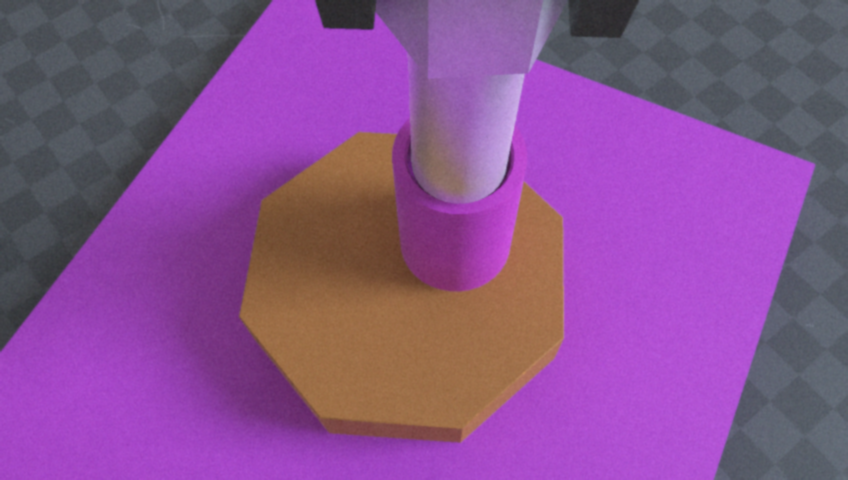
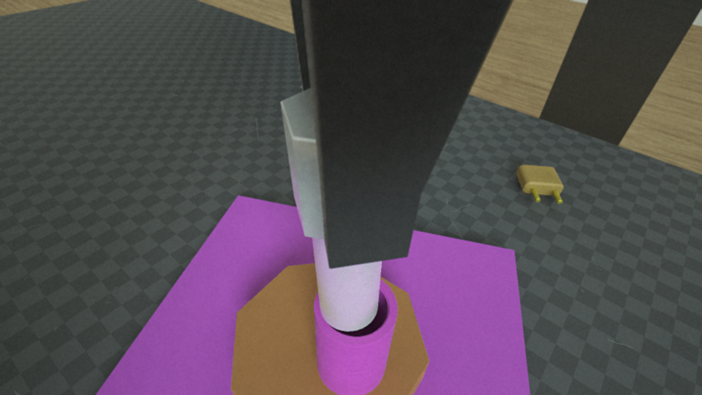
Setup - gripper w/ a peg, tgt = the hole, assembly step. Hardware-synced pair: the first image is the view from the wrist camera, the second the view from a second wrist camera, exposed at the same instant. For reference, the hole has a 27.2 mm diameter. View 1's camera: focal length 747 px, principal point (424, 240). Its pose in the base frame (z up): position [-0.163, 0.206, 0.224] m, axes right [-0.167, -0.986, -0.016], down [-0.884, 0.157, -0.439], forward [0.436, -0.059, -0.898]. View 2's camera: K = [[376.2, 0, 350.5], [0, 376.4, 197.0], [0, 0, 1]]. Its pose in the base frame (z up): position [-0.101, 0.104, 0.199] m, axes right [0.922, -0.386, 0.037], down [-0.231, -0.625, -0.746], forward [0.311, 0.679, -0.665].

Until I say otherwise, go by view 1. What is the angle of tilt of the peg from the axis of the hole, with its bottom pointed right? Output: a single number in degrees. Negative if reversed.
-1

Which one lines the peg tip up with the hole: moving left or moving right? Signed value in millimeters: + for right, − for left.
0.0

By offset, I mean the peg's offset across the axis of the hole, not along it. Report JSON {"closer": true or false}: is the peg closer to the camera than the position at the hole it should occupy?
{"closer": true}

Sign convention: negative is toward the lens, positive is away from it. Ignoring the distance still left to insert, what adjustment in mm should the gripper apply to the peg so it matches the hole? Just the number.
3.0

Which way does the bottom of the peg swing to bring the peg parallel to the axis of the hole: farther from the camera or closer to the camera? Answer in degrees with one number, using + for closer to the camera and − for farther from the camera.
2

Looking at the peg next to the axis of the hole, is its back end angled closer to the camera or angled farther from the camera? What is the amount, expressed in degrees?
closer, 2°
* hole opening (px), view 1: (459, 154)
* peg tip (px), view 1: (459, 161)
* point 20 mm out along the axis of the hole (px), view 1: (461, 108)
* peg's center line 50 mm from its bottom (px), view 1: (469, 33)
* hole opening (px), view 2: (355, 305)
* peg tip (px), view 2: (348, 303)
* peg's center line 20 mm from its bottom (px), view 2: (348, 275)
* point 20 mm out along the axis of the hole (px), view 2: (358, 276)
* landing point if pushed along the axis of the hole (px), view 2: (348, 306)
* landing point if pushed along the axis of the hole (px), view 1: (458, 164)

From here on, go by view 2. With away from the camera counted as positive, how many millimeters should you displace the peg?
0.7 mm

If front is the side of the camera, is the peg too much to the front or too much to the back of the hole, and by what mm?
Too much to the front, 0.7 mm.

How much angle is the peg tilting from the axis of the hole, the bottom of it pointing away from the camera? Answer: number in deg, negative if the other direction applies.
1
